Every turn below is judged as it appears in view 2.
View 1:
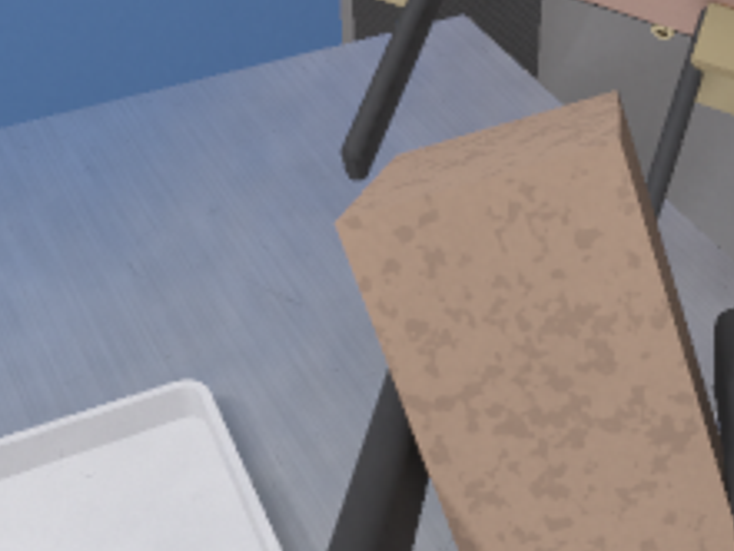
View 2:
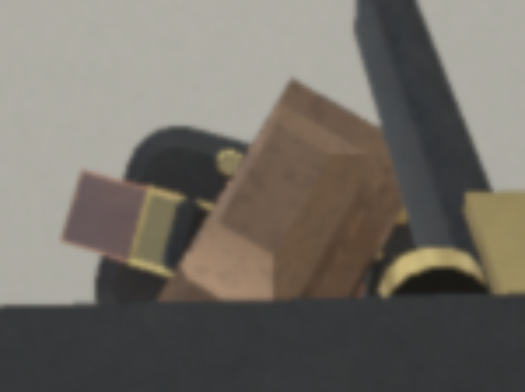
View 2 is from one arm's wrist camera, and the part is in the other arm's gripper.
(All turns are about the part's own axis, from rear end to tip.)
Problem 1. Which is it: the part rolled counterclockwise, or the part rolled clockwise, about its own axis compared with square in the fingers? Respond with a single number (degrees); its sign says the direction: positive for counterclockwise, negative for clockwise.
-15
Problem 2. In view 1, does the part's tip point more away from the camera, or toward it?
Away
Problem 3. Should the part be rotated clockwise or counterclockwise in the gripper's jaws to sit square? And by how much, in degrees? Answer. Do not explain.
15 degrees counterclockwise
